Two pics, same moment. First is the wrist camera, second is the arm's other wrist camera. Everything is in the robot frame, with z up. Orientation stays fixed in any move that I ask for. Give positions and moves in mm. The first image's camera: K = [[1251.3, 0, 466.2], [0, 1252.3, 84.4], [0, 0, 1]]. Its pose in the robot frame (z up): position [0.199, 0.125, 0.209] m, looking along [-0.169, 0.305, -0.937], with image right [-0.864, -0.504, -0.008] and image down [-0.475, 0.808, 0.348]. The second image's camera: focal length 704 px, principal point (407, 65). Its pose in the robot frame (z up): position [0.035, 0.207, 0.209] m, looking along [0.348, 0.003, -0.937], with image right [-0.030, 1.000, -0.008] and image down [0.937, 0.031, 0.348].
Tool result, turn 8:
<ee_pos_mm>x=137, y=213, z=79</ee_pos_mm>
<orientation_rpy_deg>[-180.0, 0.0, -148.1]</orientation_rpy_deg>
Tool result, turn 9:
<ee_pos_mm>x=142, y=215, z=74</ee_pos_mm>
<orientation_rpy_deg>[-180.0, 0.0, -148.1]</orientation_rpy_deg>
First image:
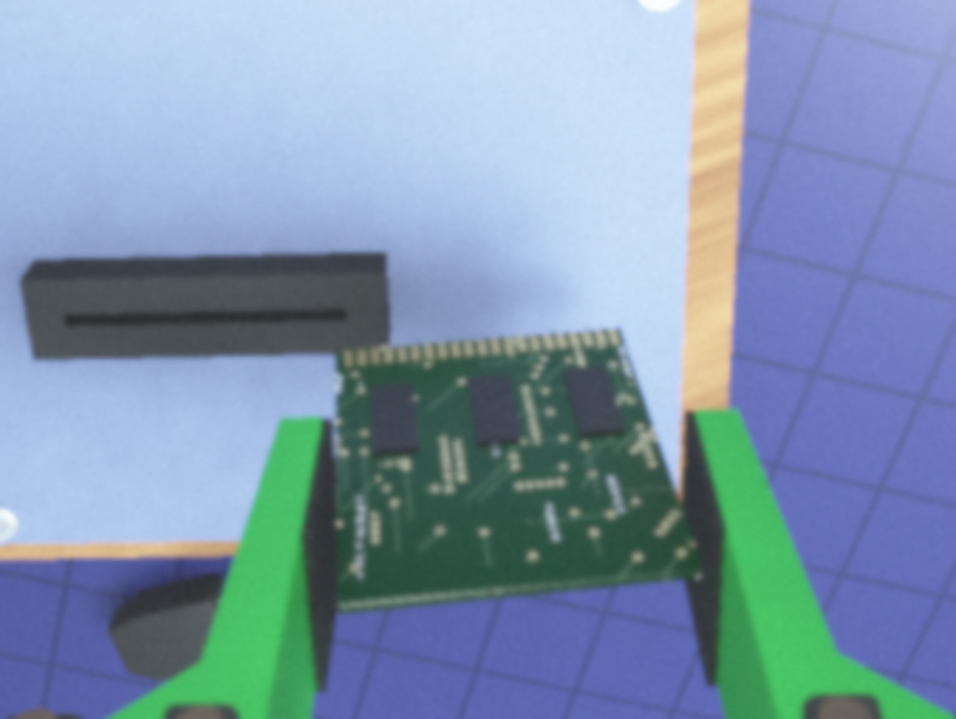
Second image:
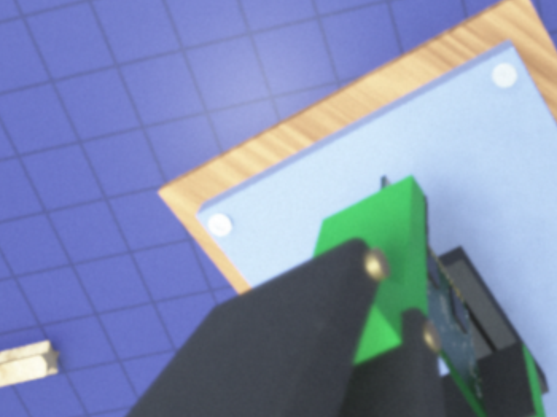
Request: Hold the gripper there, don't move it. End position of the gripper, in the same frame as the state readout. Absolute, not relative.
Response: x=142, y=215, z=74
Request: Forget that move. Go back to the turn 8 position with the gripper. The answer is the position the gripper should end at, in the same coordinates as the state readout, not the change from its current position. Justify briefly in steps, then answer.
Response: Now at x=142, y=215, z=74
Move by x=-5, y=-2, z=5
x: 142 - 5 = 137
y: 215 - 2 = 213
z: 74 + 5 = 79
=> x=137, y=213, z=79
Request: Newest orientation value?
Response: [-180.0, 0.0, -148.1]
